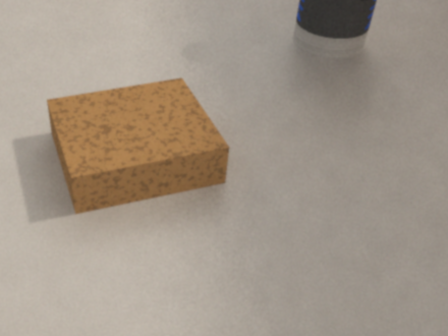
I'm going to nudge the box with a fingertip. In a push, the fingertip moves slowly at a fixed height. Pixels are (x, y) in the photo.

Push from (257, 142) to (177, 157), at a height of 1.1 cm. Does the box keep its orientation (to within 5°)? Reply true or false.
false
